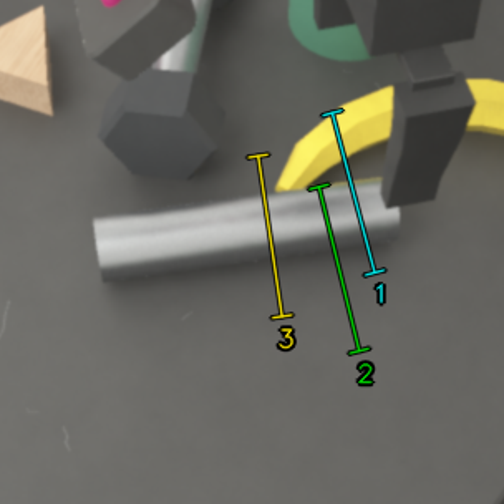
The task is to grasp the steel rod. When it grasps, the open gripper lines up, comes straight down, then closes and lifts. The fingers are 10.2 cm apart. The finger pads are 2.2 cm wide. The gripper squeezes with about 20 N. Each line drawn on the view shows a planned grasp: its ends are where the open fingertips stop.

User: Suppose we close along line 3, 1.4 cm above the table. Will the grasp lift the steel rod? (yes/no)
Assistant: yes
